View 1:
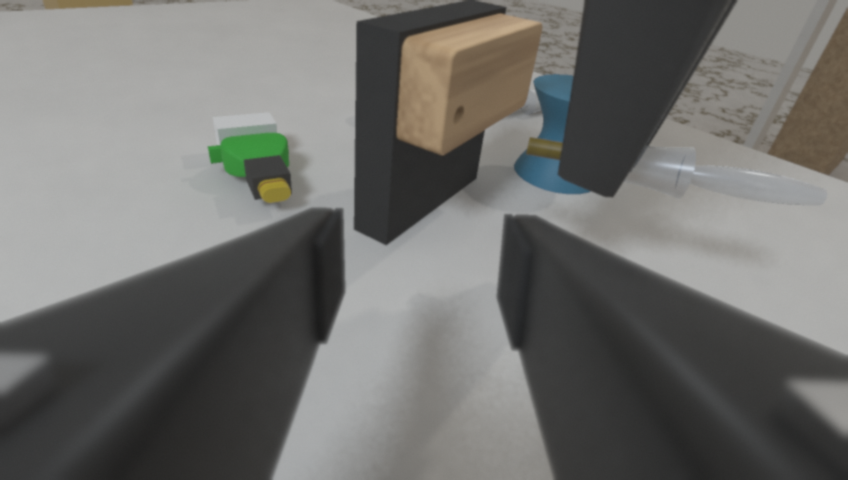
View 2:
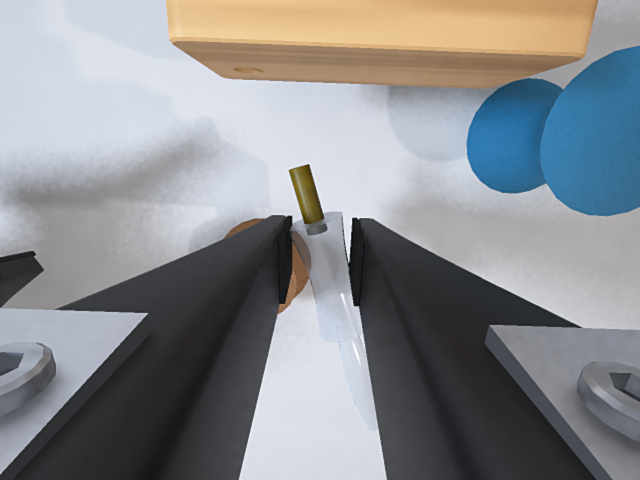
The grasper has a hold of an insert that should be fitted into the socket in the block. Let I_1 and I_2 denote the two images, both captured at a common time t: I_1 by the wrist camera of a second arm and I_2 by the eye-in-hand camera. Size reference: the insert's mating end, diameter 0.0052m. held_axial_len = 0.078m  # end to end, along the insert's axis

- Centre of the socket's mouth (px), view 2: (249, 70)
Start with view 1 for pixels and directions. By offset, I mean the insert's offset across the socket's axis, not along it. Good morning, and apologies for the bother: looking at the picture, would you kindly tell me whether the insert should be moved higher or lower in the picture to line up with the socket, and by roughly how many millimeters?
Higher, by 2 mm
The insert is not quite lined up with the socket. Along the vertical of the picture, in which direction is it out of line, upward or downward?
Downward
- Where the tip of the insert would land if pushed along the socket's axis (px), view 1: (471, 127)
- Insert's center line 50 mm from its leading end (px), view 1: (709, 177)
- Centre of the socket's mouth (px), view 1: (458, 115)
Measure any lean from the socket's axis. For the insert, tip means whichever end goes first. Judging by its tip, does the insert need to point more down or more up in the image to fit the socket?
up
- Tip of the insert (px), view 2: (298, 166)
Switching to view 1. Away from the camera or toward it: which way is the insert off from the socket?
away
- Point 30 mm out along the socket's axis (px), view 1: (556, 147)
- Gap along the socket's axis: 19 mm
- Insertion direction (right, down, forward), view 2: [0.03, -0.96, -0.28]
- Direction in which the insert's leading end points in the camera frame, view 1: [-0.96, -0.21, 0.19]
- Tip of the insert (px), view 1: (527, 145)
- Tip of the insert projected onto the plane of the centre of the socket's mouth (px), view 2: (299, 78)
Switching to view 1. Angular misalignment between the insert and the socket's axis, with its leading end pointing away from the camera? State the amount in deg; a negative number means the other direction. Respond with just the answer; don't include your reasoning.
-15.4
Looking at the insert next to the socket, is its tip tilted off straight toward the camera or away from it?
Its tip is tilted off toward the camera.
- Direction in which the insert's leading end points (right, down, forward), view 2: [-0.27, -0.93, -0.25]
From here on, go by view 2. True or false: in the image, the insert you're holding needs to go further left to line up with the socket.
True
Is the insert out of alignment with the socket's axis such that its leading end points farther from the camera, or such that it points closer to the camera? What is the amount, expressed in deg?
Farther, 3.9°
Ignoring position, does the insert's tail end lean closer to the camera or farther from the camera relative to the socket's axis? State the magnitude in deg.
Closer, 3.9°
